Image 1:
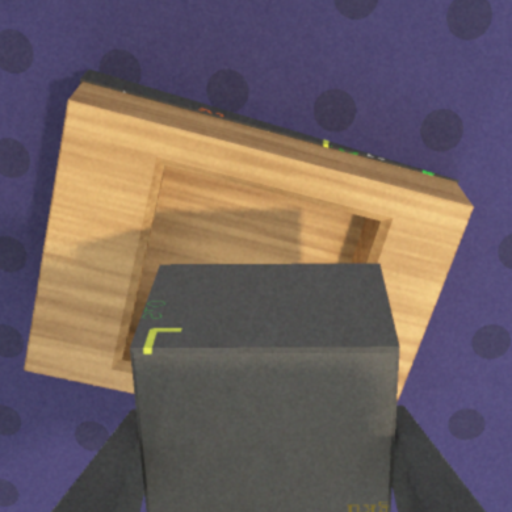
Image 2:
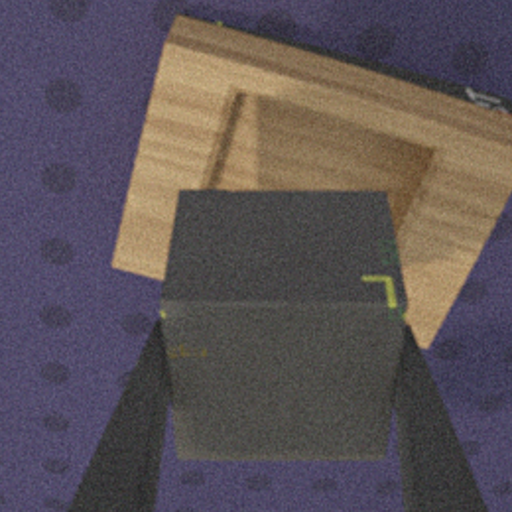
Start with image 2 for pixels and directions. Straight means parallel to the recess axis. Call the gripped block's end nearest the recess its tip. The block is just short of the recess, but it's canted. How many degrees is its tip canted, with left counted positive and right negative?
+3°
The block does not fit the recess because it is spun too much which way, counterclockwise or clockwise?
counterclockwise
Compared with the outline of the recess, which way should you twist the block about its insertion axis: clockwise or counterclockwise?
Twist it clockwise.
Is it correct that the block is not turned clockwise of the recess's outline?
Yes
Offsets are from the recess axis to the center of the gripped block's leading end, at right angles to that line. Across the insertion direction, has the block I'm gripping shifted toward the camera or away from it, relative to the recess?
It has shifted toward the camera.
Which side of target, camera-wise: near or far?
Near.
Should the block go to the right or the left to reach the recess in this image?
The right
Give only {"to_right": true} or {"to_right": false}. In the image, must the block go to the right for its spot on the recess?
{"to_right": true}
